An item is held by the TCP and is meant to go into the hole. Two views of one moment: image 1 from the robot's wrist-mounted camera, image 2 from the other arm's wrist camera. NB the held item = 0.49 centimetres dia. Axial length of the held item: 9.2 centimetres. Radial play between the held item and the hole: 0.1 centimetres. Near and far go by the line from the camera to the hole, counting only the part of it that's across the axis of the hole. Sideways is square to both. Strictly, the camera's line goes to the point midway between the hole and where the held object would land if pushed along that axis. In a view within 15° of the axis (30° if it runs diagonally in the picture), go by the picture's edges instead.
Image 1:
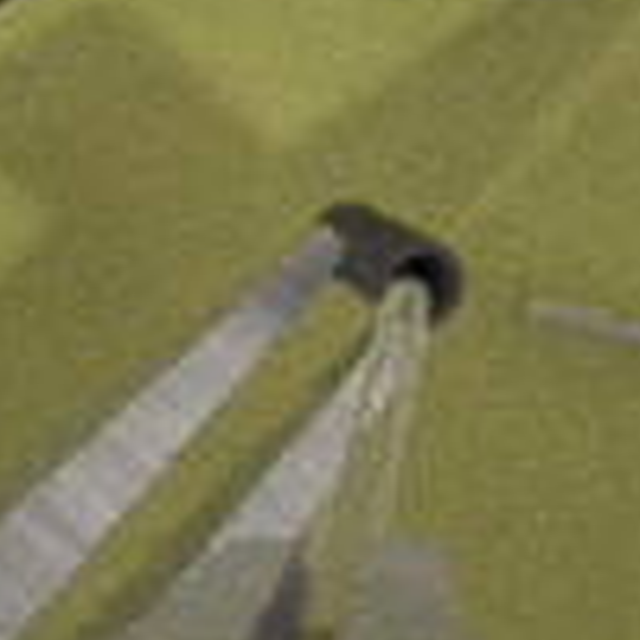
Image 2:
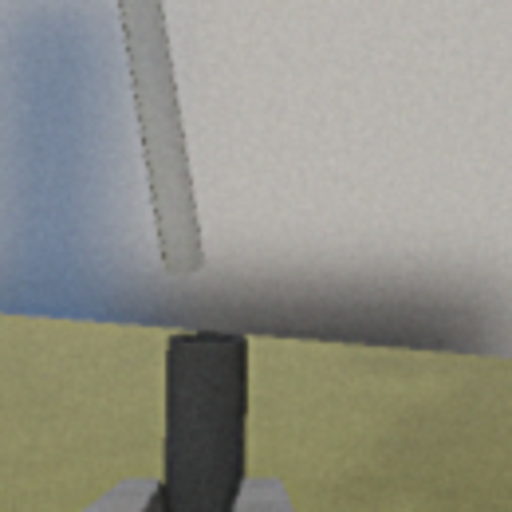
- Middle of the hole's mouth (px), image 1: (423, 284)
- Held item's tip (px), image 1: (407, 302)
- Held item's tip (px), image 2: (185, 266)
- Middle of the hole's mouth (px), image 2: (207, 338)
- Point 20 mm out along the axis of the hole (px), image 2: (211, 167)
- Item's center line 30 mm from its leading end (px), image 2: (142, 15)
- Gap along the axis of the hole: 8.7 mm
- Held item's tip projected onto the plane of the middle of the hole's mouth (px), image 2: (183, 342)
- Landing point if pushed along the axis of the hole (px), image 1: (388, 290)

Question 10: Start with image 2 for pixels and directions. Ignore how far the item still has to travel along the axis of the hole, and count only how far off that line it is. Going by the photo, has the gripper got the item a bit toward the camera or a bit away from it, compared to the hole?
A bit toward the camera, 2.7 mm.

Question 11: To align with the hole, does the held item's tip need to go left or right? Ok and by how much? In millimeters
Right, 2.8 mm

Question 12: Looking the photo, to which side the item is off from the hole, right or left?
Left

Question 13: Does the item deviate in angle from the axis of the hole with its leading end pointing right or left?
Right

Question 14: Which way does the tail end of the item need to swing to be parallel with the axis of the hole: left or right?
Right

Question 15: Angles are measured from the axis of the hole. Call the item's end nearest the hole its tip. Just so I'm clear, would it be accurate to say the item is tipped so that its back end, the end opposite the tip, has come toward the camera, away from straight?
Yes
